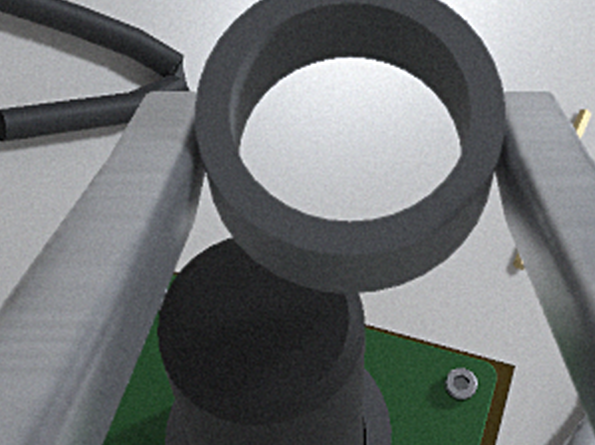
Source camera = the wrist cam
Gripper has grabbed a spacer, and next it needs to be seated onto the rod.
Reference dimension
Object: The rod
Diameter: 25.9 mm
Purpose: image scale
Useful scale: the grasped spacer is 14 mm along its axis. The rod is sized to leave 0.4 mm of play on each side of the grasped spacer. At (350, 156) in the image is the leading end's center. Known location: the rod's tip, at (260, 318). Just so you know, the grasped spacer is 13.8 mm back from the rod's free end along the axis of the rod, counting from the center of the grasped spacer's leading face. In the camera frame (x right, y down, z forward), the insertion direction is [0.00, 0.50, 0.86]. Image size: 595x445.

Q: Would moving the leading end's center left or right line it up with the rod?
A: Left

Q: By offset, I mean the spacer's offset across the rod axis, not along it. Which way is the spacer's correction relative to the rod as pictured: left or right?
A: Left

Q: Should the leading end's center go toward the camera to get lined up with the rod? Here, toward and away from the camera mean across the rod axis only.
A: Yes

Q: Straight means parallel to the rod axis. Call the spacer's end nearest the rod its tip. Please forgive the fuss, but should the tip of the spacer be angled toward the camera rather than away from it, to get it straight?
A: Yes

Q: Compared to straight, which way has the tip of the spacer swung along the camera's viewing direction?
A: Away from the camera

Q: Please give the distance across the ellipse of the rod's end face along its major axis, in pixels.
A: 177 px

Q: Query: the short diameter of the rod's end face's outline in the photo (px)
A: 162 px

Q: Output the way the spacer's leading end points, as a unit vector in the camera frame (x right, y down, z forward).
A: [0.00, 0.40, 0.92]

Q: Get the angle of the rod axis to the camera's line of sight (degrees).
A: 23.4°

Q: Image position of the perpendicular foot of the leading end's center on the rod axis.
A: (253, 271)

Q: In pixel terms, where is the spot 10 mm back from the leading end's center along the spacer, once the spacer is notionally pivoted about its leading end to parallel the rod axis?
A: (349, 113)

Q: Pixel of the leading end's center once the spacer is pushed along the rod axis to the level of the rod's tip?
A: (350, 209)

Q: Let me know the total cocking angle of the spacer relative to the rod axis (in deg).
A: 6.7°
